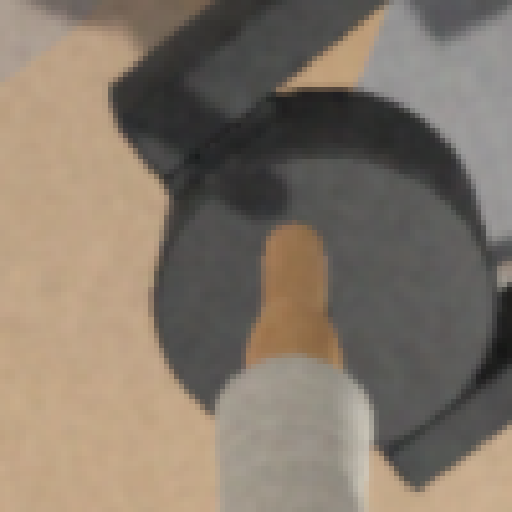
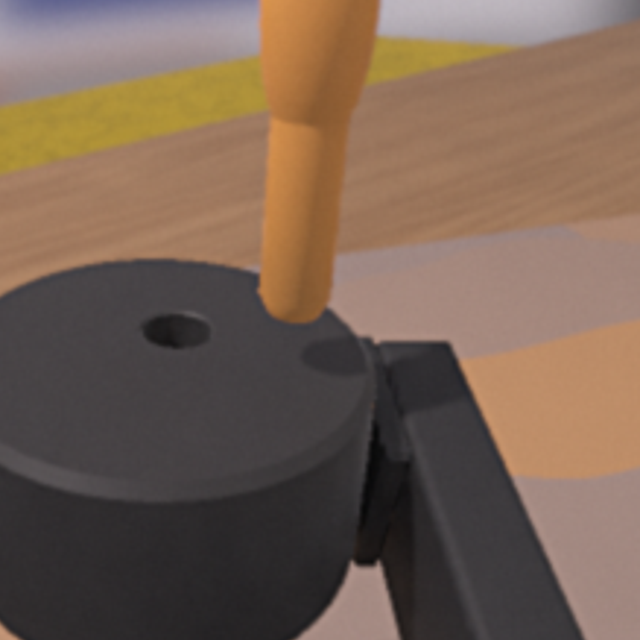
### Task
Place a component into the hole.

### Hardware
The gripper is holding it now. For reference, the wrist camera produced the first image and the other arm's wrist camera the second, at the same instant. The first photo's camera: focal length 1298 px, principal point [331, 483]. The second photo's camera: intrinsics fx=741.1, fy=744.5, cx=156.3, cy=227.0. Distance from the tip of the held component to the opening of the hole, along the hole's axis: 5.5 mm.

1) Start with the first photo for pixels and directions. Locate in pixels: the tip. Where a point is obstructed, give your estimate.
[294, 243]
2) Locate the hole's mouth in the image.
[298, 314]
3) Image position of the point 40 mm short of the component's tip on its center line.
[292, 468]
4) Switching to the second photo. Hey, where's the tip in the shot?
[293, 310]
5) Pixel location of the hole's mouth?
[177, 328]
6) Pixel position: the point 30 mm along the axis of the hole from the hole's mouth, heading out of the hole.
[183, 5]
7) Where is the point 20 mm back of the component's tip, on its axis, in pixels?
[313, 76]
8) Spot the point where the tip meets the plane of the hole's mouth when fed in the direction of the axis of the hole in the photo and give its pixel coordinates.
[288, 365]
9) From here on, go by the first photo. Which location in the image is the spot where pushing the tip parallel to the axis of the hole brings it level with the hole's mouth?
[294, 220]
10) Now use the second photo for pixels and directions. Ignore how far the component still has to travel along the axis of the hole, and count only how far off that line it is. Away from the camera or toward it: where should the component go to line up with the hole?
Away from it
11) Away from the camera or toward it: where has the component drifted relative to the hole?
Toward it
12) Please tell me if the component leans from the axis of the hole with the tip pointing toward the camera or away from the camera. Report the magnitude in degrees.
toward, 0.1°
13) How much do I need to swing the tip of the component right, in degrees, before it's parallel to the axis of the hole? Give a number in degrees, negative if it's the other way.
0.0
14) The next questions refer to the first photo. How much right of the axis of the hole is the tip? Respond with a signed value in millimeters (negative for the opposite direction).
-0.5
